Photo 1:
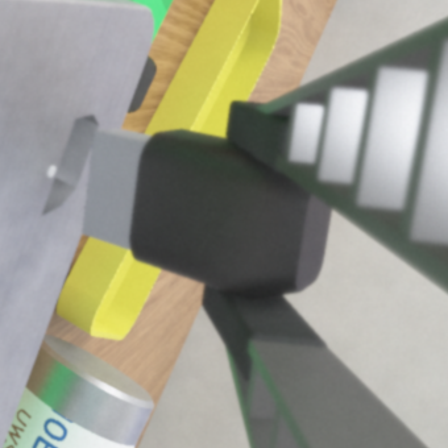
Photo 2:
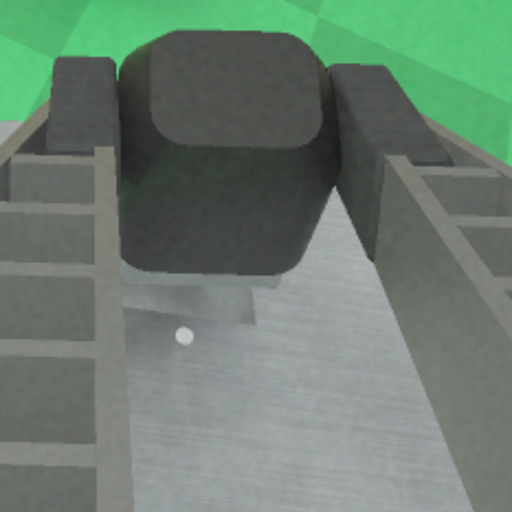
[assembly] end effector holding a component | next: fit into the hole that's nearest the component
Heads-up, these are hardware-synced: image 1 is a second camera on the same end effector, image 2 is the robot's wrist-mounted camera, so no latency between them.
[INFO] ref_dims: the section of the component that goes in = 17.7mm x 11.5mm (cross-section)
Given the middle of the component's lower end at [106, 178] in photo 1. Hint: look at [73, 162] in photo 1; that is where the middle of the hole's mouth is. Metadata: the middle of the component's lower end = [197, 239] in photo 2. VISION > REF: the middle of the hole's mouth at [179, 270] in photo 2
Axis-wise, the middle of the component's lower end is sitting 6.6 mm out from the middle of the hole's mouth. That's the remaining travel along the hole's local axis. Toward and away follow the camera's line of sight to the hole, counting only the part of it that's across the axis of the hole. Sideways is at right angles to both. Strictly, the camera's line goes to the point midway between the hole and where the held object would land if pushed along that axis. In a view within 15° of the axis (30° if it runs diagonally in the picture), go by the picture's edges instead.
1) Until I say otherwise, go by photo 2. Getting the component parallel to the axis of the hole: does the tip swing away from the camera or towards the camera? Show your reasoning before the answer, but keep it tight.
Tip at [197, 239]
30 mm back along its center line: [227, 116]
If it were straight, that would be at [297, 76]
The difference has a component of 59.8 px towards the camera
At about 7.01 px/mm, that's 59.8 / 7.01 = 8.5 mm
Its tail end leans asin(8.5 / 30) = 16° that way, so its tip points away from the camera
So: towards
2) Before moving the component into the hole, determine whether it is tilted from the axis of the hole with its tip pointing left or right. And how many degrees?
7° right
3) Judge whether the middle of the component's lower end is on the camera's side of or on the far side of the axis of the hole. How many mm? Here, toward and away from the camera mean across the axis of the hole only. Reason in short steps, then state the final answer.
Photo 2: tip at [197, 239], hole at [179, 270]
Photo 1: tip at [106, 178], hole at [73, 162]
Let g be the gap along the axis, d the offset away from photo 2's camera, and s the offset to the right in photo 2
s ≈ 0.0 mm
In photo 2 it looks 4.1 mm out along the axis: 0.61 g + 0.79 d = 4.1
In photo 1 it looks 6.3 mm out along the axis: 0.94 g + 0.32 d - 0.06 s = 6.3
Solving: g = 6.7 mm, d = 0.0 mm
So: 0.0 mm
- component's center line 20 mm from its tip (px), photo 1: [213, 207]
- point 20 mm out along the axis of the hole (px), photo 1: [176, 213]
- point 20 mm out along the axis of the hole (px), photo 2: [238, 174]
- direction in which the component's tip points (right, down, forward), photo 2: [0.00, 0.55, 0.83]
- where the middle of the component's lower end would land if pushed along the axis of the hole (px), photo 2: [179, 269]
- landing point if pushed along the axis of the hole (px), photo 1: [73, 162]
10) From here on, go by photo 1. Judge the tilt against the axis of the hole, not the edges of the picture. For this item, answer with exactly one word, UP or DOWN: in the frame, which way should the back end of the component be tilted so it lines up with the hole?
DOWN
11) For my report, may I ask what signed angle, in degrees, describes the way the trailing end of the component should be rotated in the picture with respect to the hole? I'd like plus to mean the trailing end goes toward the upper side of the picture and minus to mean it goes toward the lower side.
-10°
